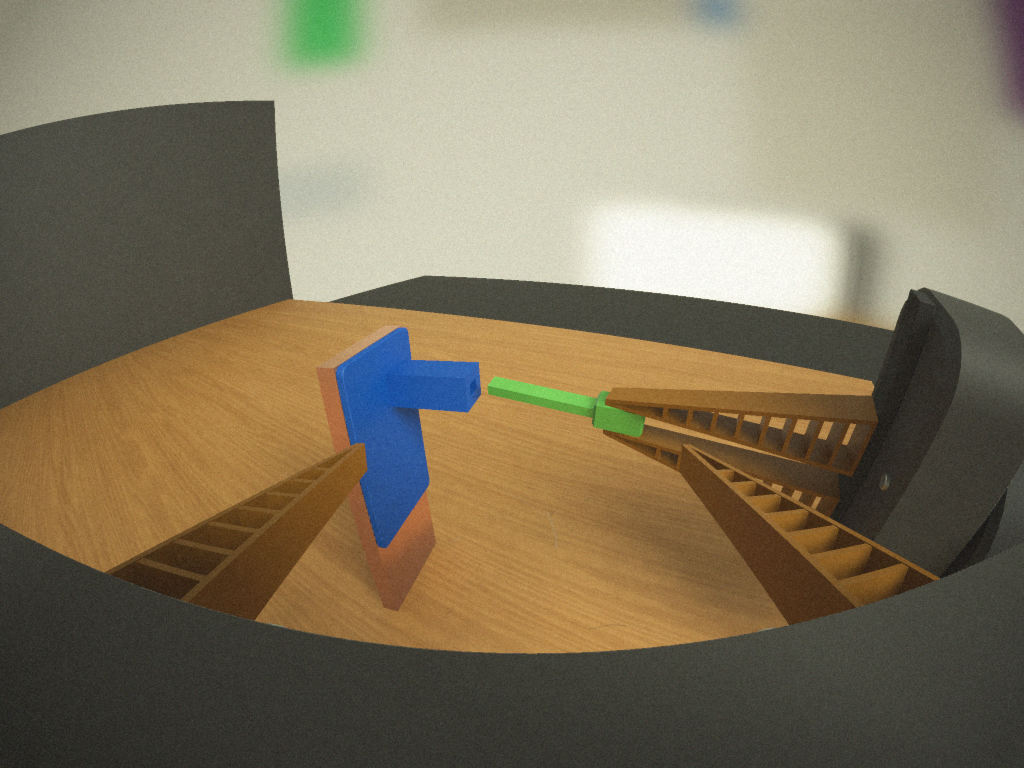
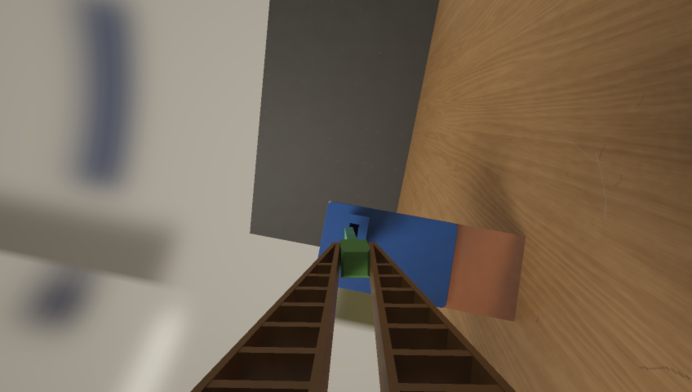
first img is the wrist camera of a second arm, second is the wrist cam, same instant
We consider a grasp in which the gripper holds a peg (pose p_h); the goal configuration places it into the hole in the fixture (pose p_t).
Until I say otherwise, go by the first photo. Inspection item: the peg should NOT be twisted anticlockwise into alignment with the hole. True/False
True
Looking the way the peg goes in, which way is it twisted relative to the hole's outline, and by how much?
Counterclockwise, 10°
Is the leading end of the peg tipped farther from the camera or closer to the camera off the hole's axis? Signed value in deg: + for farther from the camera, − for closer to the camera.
4
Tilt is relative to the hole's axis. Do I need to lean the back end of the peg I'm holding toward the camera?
No.
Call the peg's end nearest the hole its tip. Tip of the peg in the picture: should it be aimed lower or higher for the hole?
lower
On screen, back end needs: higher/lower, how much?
Higher, 9°
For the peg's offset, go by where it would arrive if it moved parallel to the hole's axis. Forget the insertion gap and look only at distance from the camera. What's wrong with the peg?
Too close to the camera.
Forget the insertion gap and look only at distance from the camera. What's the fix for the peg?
Move it away from the camera.
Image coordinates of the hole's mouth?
[473, 386]
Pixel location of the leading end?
[491, 385]
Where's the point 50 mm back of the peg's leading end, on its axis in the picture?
[618, 413]
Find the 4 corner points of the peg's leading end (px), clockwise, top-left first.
[494, 376], [495, 384], [487, 394], [487, 385]
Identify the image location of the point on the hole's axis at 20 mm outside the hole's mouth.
[522, 389]
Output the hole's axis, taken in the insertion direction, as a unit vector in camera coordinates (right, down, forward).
[-0.97, -0.05, 0.23]
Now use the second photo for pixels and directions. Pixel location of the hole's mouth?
[353, 231]
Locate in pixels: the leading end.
[348, 234]
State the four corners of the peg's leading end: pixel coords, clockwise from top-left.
[344, 227], [352, 227], [352, 240], [344, 240]
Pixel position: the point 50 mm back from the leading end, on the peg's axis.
[354, 256]
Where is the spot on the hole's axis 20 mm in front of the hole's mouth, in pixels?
[352, 231]
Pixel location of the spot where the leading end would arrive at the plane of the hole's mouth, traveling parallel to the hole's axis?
[349, 233]
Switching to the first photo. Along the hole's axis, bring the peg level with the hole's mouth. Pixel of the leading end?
[471, 384]
